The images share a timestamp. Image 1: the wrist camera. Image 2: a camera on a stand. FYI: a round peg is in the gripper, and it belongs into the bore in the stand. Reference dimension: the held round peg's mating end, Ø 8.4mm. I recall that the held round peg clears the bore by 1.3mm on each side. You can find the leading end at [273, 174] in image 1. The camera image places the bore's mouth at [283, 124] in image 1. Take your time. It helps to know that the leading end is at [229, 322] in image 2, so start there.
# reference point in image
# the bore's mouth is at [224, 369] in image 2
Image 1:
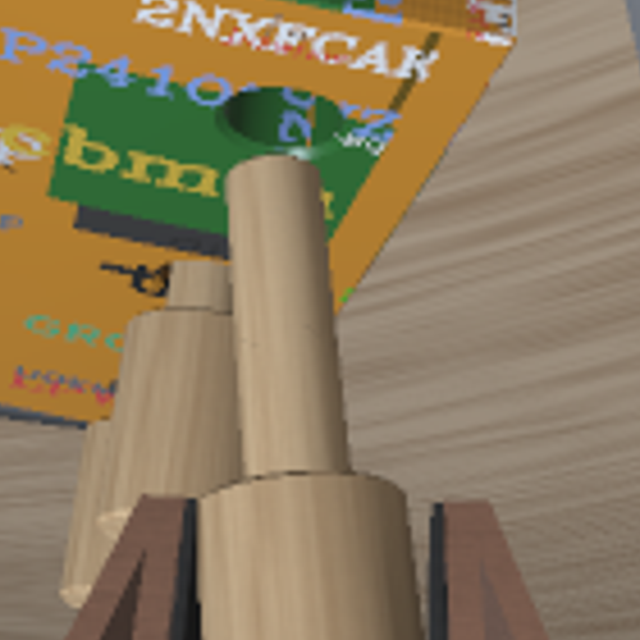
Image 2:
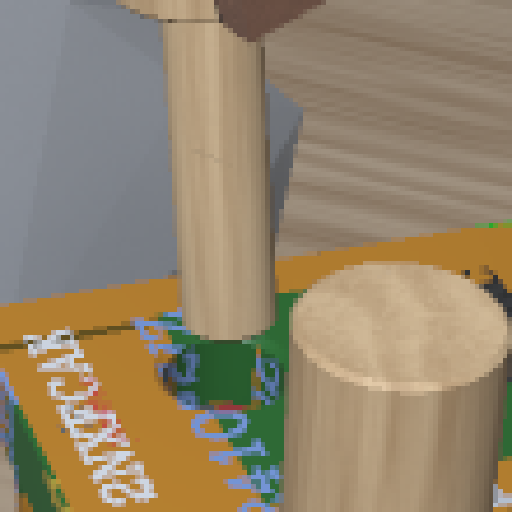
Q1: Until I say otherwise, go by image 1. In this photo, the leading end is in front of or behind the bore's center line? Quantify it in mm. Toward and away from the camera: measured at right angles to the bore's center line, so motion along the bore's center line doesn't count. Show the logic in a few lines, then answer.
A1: Image 1: leading end at [273, 174], bore at [283, 124]
Image 2: leading end at [229, 322], bore at [224, 369]
Let g be the gap along the axis, d the offset away from image 1's camera, and s the offset to the right in image 1
s ≈ -0.5 mm
In image 1 it looks 4.6 mm out along the axis: 0.85 g + 0.53 d = 4.6
In image 2 it looks 0.3 mm across the axis (right is positive): 0.86 d - 0.51 s = 0.3
Solving: g = 5.4 mm, d = 0.1 mm
Final answer: Behind, 0.1 mm
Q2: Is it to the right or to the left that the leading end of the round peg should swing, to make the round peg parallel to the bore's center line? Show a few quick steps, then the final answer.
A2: Leading end at [273, 174]
30 mm back along its center line: [299, 490]
If it were straight, that would be at [242, 490]
The difference has a component of 56.9 px to the right
At about 12.91 px/mm, that's 56.9 / 12.91 = 4.4 mm
Its back end leans asin(4.4 / 30) = 8° that way, so its leading end points to the left
Final answer: Right
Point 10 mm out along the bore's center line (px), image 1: [274, 219]
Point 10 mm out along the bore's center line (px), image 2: [228, 275]
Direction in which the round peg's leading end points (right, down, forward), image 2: [0.01, 0.86, 0.51]
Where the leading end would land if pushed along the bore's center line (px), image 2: [227, 372]
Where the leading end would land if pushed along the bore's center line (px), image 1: [278, 124]
